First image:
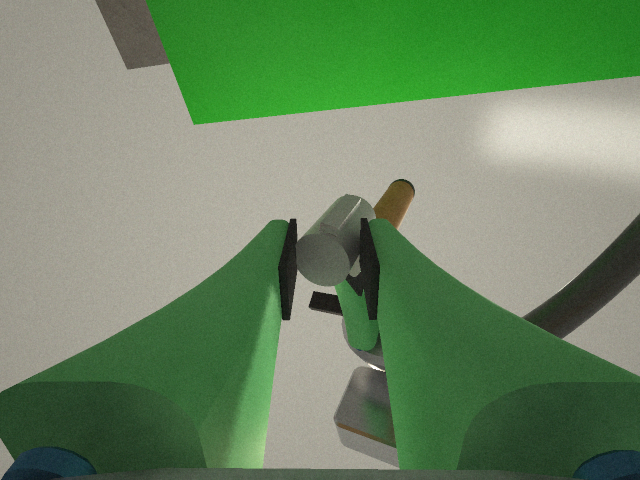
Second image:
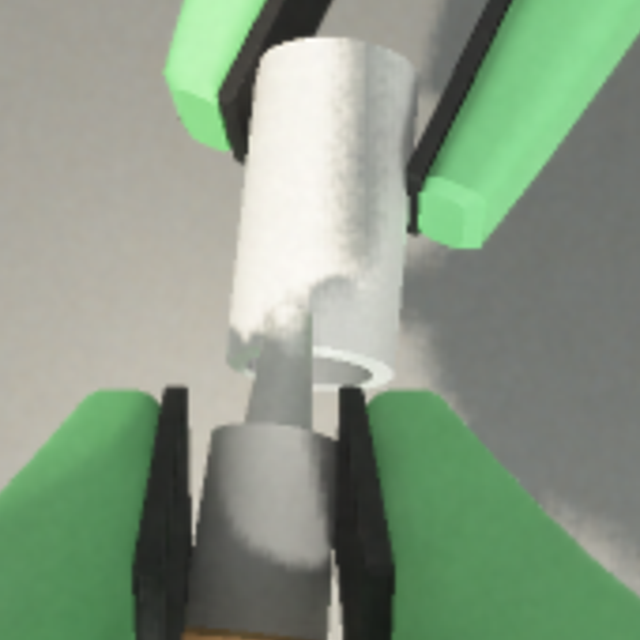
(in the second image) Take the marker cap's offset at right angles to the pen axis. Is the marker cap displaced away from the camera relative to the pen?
Yes

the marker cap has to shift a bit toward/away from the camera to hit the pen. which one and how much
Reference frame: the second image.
toward, 21.6 mm

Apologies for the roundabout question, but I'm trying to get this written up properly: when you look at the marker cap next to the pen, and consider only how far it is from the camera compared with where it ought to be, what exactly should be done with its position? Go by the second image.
Move it closer to the camera

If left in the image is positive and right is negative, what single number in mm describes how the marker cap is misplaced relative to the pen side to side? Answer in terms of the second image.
-2.0 mm

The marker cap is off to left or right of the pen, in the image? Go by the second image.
Right

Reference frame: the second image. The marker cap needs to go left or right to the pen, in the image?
Left

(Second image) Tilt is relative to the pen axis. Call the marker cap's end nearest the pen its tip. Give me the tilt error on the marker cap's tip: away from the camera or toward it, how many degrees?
Away from the camera, 3.7°
